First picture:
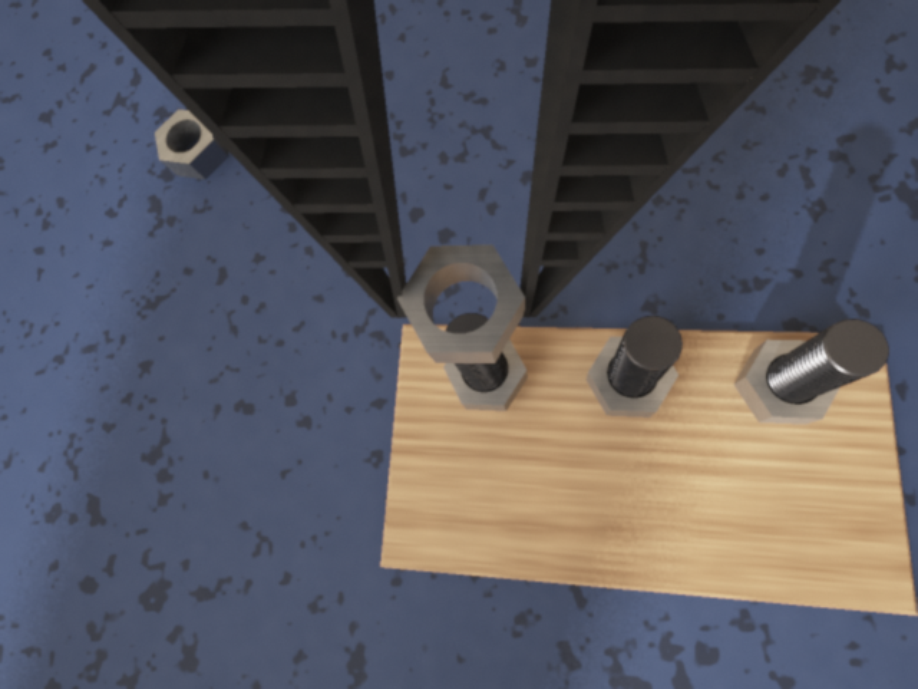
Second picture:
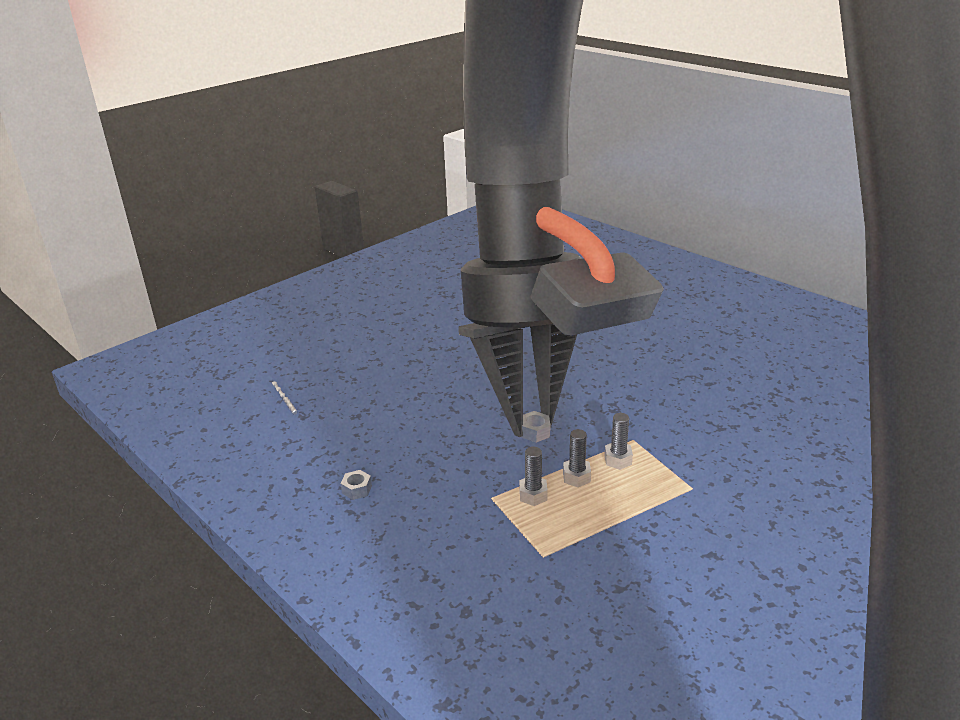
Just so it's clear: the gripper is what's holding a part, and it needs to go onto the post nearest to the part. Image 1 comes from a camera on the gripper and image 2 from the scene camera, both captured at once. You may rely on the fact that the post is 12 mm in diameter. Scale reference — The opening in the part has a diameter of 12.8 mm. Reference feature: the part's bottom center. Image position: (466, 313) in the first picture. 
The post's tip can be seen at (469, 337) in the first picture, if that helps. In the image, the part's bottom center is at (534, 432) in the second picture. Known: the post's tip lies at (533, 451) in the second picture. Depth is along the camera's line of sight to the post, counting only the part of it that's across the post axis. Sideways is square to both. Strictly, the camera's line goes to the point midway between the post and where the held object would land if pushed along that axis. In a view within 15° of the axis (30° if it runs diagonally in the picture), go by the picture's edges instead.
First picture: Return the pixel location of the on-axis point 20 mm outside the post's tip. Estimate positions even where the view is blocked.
(455, 308)

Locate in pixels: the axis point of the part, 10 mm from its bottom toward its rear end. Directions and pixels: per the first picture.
(460, 298)

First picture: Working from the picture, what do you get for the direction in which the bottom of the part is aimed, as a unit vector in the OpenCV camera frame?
[0.12, 0.21, 0.97]

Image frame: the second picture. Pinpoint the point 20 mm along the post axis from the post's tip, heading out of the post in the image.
(533, 428)

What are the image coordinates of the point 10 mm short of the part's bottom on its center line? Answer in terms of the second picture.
(535, 420)

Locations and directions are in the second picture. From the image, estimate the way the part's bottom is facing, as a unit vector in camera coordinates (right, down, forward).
[-0.02, 0.83, 0.55]

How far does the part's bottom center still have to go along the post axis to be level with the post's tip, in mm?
15.3 mm

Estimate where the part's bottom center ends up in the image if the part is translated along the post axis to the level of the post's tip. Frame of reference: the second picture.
(534, 450)

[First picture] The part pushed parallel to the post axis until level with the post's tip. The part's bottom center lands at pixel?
(475, 335)

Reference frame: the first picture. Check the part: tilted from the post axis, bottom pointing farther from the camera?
Yes

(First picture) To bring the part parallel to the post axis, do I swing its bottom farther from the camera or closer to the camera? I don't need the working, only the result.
Closer

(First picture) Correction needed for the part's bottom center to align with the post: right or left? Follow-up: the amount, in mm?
Left, 1.5 mm

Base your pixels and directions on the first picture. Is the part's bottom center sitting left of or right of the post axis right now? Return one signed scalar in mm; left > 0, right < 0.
-1.5
